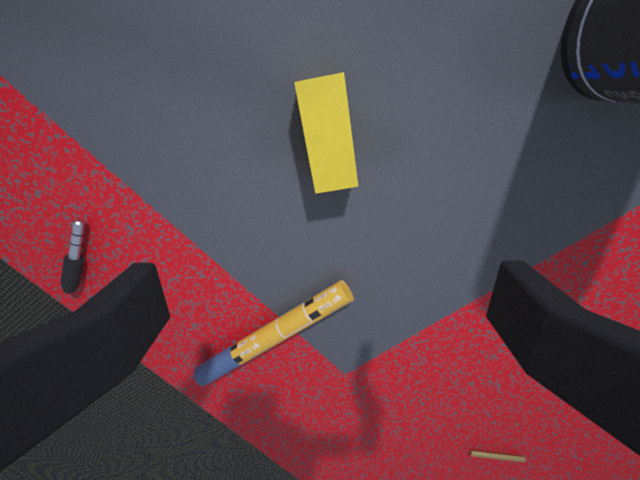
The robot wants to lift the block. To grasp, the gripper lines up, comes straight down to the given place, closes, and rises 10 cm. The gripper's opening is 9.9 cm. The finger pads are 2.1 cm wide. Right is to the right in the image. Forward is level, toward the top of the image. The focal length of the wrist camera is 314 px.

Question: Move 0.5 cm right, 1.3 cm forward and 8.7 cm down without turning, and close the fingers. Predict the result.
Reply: It's held firmly, and lifts cleanly.
